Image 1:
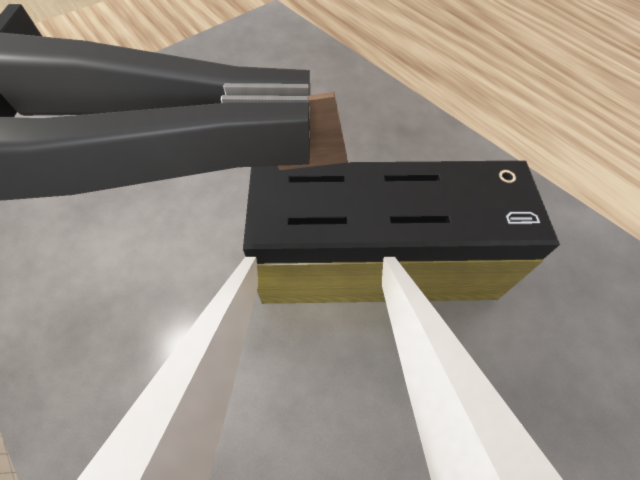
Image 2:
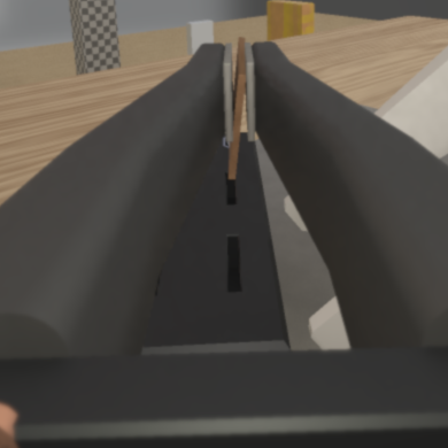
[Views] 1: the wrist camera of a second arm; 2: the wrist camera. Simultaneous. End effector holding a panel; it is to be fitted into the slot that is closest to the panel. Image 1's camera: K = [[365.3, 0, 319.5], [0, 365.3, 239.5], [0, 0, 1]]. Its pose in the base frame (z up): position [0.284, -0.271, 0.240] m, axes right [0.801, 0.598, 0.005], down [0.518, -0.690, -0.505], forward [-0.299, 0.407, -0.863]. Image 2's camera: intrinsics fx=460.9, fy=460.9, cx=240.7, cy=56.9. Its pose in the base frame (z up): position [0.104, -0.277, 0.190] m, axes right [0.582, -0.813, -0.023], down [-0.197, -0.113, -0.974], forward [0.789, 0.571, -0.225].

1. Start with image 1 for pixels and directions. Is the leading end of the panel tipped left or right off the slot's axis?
right
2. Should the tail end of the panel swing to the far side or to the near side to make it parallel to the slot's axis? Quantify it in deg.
far side, 6 degrees
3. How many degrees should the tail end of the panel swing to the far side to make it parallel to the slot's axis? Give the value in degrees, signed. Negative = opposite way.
6
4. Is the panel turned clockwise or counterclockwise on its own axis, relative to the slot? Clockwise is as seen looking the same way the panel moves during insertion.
clockwise
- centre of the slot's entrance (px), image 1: [317, 220]
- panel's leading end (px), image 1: [313, 164]
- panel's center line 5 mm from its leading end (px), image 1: [310, 157]
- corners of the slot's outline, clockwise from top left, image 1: [288, 217], [347, 216], [347, 223], [288, 224]
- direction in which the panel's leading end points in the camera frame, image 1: [0.19, 0.40, 0.90]
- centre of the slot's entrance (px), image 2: [233, 260]
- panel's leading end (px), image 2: [232, 151]
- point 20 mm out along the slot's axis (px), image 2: [231, 211]
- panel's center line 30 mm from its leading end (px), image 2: [240, 72]
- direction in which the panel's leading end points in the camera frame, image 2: [-0.09, 0.91, 0.41]
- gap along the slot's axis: 43.7 mm
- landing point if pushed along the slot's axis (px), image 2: [235, 263]
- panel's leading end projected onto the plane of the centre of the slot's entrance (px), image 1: [314, 221]
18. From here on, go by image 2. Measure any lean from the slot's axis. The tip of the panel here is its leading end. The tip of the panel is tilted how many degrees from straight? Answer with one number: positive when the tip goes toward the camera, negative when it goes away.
-11°
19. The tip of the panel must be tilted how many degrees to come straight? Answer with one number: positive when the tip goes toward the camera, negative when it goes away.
+11°
